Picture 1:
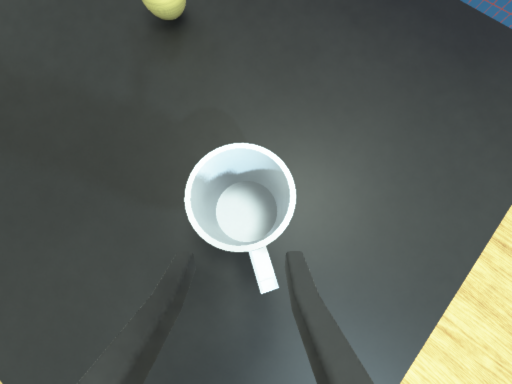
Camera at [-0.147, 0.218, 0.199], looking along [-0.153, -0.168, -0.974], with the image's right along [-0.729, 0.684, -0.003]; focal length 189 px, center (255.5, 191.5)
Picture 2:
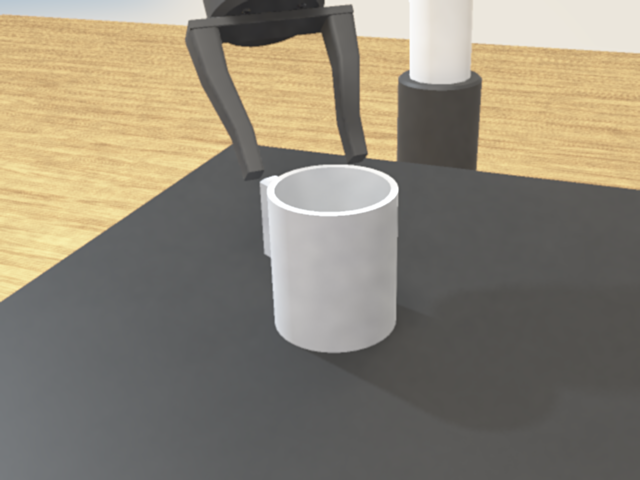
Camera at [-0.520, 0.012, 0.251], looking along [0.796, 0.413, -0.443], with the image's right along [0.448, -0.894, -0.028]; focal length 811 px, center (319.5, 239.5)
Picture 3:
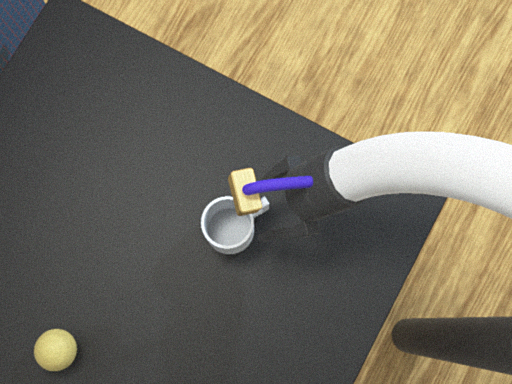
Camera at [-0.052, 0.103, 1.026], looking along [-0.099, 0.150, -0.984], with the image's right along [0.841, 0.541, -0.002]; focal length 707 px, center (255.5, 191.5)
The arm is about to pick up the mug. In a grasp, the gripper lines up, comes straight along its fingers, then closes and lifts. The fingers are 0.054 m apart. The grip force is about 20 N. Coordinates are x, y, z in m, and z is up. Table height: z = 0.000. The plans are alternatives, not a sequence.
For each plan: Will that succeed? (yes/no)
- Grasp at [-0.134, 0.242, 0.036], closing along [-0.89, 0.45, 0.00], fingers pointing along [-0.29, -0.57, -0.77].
yes
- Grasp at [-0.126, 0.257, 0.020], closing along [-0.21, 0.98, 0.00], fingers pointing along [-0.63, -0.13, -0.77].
no
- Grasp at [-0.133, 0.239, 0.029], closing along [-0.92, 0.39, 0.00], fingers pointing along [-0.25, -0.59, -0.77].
yes
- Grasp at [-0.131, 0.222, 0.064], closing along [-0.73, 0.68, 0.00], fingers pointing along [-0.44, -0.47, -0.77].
yes
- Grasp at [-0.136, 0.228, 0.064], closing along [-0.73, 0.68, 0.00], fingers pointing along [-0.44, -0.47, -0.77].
yes
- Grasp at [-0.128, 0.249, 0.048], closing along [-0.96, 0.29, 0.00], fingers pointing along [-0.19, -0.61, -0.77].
yes
